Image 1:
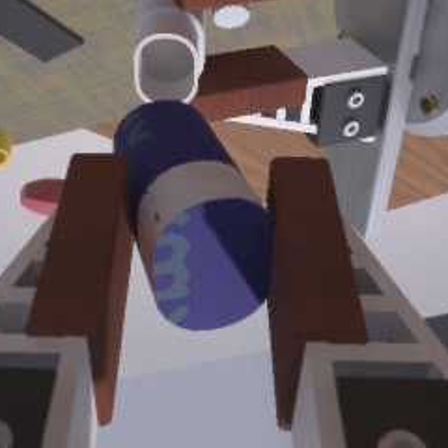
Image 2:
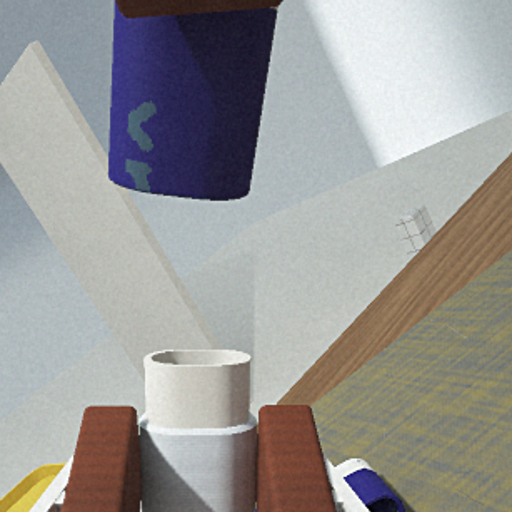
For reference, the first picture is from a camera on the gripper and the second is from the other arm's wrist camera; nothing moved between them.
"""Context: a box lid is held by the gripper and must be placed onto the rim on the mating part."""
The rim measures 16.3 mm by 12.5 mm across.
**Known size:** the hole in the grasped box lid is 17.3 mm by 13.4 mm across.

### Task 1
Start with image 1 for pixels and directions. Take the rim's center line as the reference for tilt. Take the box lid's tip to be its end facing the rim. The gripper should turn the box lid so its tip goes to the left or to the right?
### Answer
So the tip goes to the right.

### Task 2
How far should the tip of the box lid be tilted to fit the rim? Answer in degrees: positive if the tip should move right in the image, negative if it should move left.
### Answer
+15°

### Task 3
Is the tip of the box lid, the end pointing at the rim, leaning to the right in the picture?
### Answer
No

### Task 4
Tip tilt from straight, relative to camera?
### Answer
9° away from the camera.

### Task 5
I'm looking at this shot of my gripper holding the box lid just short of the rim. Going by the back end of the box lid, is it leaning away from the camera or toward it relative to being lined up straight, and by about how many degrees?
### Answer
Toward the camera, 9°

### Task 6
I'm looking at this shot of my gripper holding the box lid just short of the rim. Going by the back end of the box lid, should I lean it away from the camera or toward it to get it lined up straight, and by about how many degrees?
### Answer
Away from the camera, 9°

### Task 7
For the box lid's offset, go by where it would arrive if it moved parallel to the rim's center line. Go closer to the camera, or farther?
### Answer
Closer.

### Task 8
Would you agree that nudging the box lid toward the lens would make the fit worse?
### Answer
No

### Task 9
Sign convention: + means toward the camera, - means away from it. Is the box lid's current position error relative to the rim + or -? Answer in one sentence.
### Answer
The error is -.

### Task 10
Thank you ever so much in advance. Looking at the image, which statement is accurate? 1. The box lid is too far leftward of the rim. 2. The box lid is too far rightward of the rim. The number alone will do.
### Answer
2

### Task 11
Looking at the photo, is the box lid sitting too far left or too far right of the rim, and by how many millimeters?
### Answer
Too far right, 1 mm
